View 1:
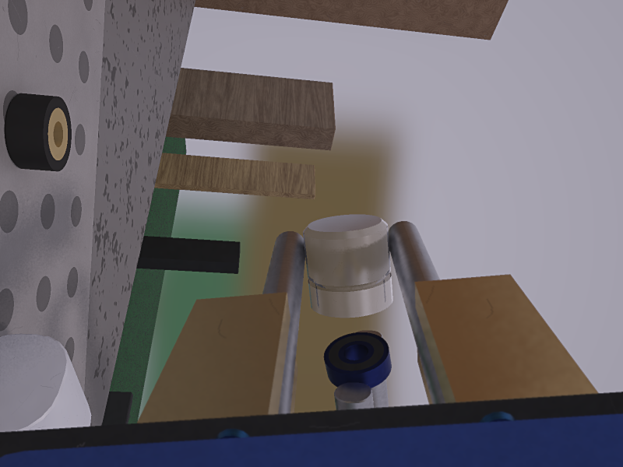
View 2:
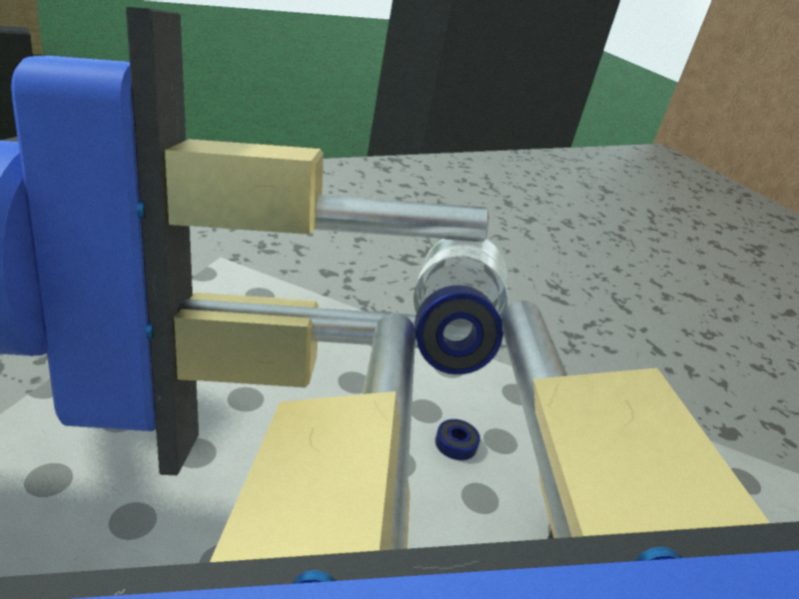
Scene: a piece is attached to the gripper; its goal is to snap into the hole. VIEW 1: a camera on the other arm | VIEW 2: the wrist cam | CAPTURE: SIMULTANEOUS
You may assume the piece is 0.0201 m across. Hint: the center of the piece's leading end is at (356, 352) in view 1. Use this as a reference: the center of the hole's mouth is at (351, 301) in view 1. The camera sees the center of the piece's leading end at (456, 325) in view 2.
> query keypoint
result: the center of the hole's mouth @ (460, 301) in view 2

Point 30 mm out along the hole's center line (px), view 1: (359, 391)
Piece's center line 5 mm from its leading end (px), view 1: (358, 365)
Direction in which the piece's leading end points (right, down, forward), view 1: [-0.19, -0.90, -0.40]
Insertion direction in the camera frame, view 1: [-0.10, -0.97, -0.24]
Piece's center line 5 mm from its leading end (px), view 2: (459, 332)
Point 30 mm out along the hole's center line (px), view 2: (452, 349)
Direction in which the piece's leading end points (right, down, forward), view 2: [-0.05, -0.29, 0.96]
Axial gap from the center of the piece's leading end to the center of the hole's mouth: 16.6 mm
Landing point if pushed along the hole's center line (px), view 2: (460, 300)
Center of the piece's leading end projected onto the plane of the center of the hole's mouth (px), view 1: (351, 301)

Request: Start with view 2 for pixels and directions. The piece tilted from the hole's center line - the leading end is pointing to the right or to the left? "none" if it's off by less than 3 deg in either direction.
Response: Left

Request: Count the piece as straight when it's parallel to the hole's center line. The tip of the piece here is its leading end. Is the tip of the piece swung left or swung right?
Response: It's swung left.

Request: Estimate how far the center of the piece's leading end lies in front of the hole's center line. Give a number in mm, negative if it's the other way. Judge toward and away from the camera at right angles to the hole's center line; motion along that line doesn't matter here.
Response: 0.0

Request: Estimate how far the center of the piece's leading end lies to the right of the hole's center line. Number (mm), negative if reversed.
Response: 0.0

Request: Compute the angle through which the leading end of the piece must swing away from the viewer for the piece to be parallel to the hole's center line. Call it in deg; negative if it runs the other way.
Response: -5

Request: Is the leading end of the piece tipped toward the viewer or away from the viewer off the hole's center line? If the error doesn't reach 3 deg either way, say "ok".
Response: Away

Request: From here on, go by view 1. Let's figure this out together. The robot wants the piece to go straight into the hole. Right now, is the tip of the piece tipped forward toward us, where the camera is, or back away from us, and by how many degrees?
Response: Forward toward us, 10 degrees.
